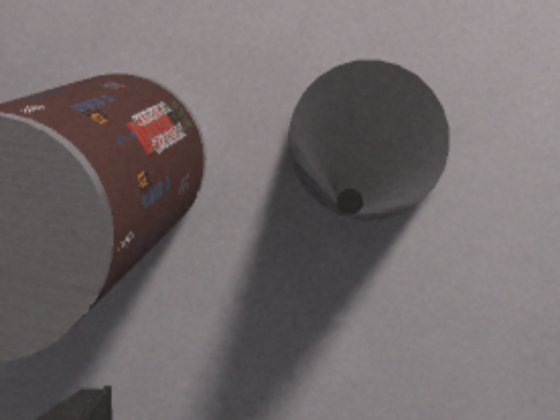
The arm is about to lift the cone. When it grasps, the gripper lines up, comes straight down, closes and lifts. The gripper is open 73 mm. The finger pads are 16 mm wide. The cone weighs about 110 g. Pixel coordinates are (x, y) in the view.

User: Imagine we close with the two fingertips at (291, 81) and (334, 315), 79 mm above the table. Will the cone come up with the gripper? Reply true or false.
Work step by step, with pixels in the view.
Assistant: Way in: clear.
The fingers overlap it by 18 mm from their tips.
They meet a corner or a slope.
That's too steep for friction to hold.
Answer: false
